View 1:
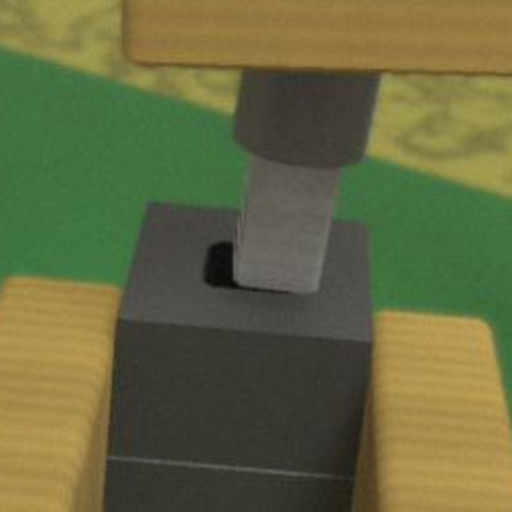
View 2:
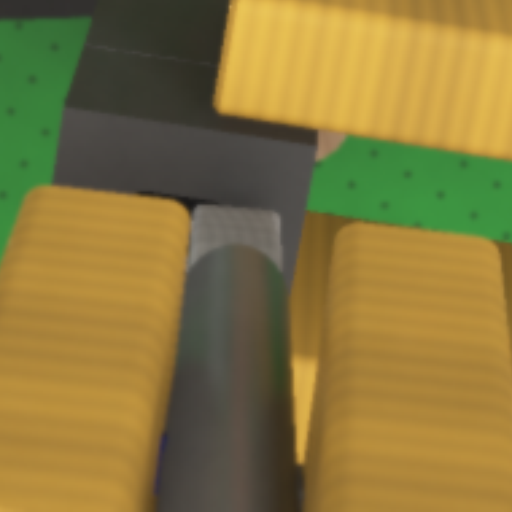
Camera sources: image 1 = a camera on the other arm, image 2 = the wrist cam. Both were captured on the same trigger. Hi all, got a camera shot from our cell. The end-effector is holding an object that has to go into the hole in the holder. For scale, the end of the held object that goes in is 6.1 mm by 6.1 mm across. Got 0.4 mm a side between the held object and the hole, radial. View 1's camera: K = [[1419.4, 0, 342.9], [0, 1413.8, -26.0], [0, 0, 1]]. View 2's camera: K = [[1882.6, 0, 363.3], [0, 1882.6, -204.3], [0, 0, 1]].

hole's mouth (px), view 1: (251,265)
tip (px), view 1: (274,268)
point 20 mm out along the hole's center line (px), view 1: (277,22)
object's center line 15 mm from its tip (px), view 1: (309,83)
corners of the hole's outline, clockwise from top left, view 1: (210,239), (298,247), (296,293), (202,285)
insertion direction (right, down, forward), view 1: [-0.11, 0.95, 0.30]
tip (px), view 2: (232,246)
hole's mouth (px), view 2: (171,242)
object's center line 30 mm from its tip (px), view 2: (228,477)
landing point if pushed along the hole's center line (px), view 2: (234,230)
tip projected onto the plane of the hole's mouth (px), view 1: (271,297)
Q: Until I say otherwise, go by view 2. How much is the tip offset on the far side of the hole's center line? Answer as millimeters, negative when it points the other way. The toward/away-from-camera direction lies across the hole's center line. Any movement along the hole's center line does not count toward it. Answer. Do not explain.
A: -1.5
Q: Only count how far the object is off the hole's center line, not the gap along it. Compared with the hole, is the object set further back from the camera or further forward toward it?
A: Further forward
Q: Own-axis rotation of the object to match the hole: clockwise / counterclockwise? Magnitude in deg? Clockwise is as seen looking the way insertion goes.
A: clockwise, 3°
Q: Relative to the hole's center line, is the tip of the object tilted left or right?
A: left
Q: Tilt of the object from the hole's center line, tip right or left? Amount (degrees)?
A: left, 2°
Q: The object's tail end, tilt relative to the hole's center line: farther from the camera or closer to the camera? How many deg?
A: closer, 4°
